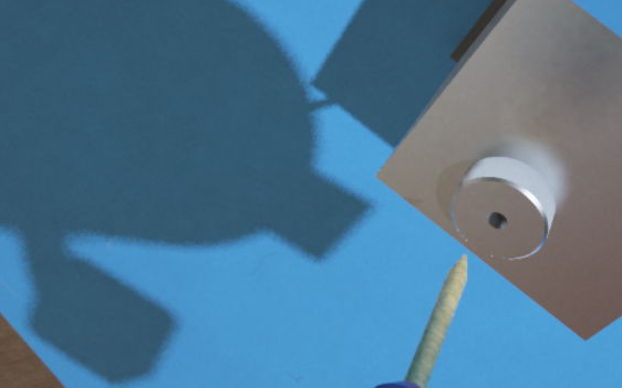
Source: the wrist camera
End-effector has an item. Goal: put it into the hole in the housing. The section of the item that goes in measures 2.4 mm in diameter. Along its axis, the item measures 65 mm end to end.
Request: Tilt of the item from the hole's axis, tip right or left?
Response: Left

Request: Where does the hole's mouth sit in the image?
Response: (497, 220)

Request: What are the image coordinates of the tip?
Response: (465, 255)

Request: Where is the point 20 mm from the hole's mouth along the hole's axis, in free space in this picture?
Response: (447, 336)

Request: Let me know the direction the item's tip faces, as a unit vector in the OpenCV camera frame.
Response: [0.33, -0.45, 0.83]

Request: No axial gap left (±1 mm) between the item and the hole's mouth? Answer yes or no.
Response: No

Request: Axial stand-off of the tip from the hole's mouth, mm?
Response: 7.9 mm

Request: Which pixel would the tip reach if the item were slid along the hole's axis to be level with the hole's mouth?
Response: (484, 215)

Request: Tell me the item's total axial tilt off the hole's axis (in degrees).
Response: 3°
